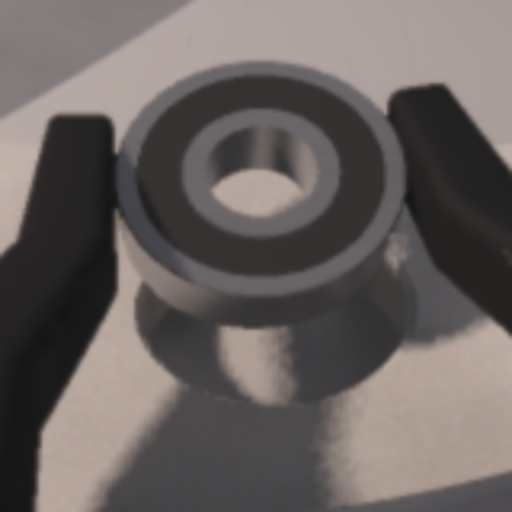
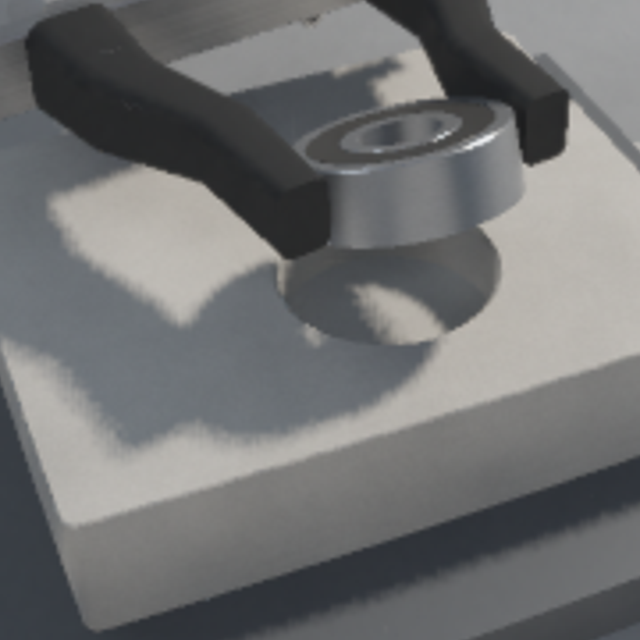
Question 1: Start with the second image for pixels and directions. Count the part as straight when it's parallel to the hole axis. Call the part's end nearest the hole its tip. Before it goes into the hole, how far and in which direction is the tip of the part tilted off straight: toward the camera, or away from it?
18.7° toward the camera

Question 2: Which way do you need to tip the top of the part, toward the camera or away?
toward

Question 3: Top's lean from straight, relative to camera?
18.7° away from the camera.

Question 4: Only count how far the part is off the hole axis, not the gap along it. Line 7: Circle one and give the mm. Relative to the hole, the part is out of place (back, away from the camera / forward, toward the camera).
Forward, toward the camera, 2.8 mm

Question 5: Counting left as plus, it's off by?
-4.6 mm

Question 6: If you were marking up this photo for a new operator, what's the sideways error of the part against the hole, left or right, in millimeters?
Right, 4.6 mm

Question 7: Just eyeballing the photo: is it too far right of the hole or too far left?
It's too far right.

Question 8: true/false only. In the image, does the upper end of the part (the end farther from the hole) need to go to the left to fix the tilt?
false
